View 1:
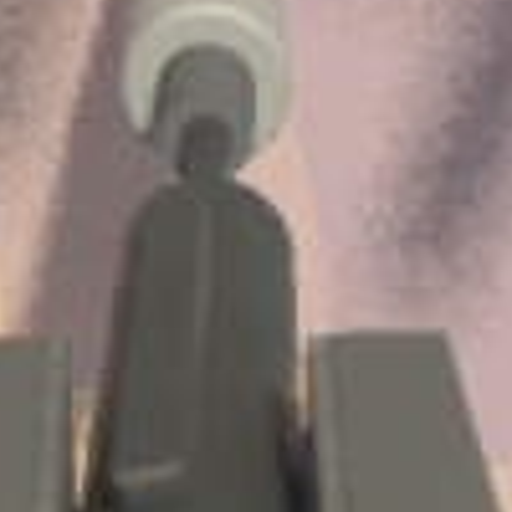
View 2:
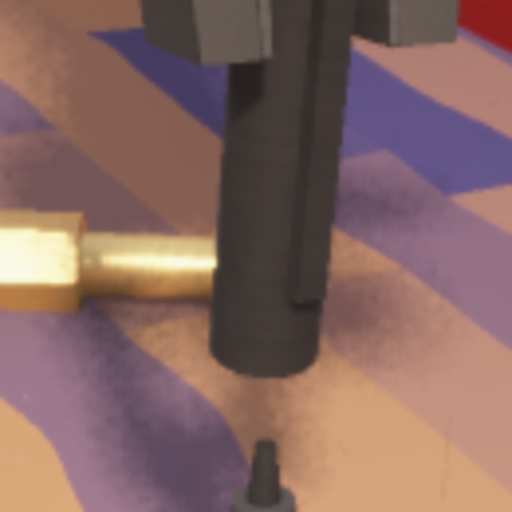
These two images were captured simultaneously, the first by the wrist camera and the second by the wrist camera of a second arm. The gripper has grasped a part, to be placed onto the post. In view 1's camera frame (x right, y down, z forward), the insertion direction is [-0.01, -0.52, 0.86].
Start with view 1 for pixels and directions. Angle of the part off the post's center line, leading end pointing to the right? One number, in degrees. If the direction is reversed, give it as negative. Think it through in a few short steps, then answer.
Leading end at [207, 257]
30 mm back along its center line: [197, 422]
If it were straight, that would be at [209, 449]
The difference has a component of 11.4 px to the left
At about 15.17 px/mm, that's 11.4 / 15.17 = 0.8 mm
Its rear end leans asin(0.8 / 30) = 2° that way, so its leading end points to the right
Answer: 2
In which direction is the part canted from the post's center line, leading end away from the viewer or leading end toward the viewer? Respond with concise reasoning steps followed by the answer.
If it were straight, the part would be seen about 25° from end-on
It's seen about 21° from end-on
Its rear end leans 25 - 21 = 4° toward the viewer, so its leading end points away from the viewer
Answer: Away
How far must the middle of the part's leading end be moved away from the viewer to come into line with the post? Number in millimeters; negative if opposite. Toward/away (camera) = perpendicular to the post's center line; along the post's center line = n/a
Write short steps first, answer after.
View 1: leading end at [207, 257], post at [206, 175]
View 2: leading end at [263, 352], post at [265, 444]
Let g be the gap along the axis, d the offset away from view 1's camera, and s the offset to the right in view 1
s ≈ 0.0 mm
In view 1 it looks 6.4 mm out along the axis: 0.39 g + 0.92 d = 6.4
In view 2 it looks 11.4 mm out along the axis: 0.88 g + 0.45 d - 0.17 s = 11.4
Solving: g = 12.0 mm, d = 1.9 mm
Answer: -1.9
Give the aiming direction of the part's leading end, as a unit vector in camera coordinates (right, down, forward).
[0.01, -0.46, 0.89]
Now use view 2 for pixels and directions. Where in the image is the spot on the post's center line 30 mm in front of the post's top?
[272, 223]
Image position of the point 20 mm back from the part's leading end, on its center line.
[275, 205]
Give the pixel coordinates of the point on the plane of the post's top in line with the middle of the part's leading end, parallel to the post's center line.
[260, 437]
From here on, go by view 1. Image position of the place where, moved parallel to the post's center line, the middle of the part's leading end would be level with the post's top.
[206, 196]
